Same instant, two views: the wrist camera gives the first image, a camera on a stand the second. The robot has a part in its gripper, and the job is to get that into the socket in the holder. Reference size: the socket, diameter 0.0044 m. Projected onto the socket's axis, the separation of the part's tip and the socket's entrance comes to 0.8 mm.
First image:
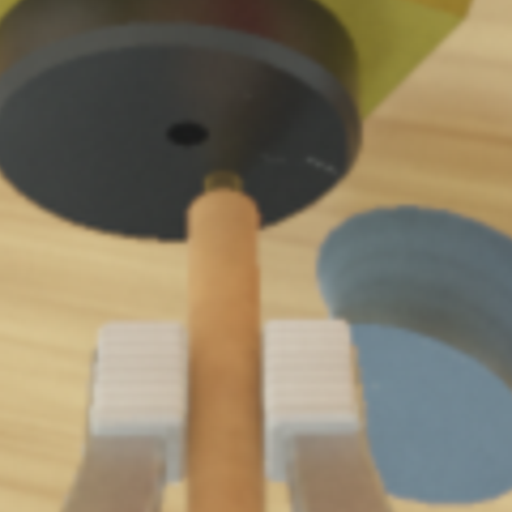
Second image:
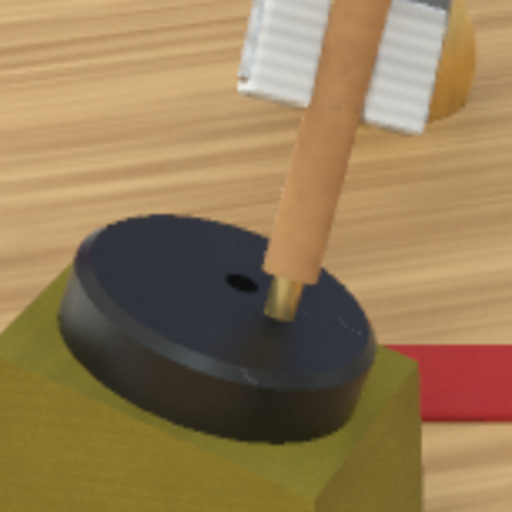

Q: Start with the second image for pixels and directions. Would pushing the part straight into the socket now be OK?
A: No. Swing the part's tail end 4° right and 19° to the near side, pivoting on its tip. Move the part 6 mm left and 7 mm to the far side. Then slide it straight in.
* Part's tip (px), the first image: [222, 184]
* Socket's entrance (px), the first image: [187, 134]
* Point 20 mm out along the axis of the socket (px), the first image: [183, 308]
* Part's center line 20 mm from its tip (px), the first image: [224, 313]
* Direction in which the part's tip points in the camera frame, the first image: [-0.02, -0.53, 0.85]
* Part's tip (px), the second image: [278, 317]
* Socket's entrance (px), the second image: [241, 283]
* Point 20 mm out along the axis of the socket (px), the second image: [288, 148]
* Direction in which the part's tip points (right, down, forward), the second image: [-0.27, 0.94, 0.21]
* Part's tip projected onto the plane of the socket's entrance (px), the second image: [276, 322]
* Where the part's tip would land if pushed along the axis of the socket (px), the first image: [223, 178]
